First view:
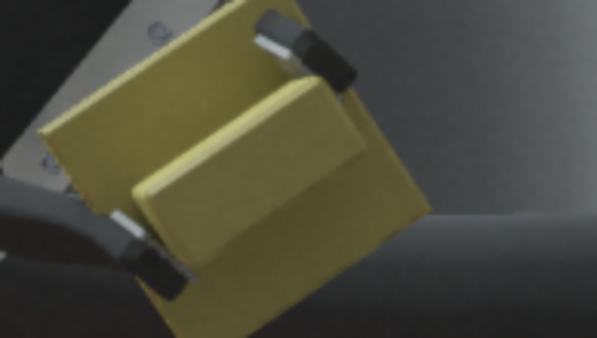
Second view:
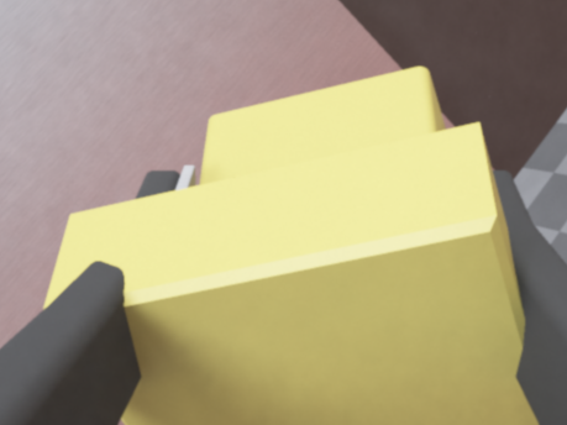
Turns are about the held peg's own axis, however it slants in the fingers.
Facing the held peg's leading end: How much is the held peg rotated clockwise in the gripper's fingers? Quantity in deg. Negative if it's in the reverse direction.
17
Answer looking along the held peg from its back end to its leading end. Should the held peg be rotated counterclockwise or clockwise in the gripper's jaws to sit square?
Clockwise
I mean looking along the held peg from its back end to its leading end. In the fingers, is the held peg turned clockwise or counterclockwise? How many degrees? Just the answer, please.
17° counterclockwise
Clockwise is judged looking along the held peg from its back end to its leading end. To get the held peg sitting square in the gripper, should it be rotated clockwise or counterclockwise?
Clockwise
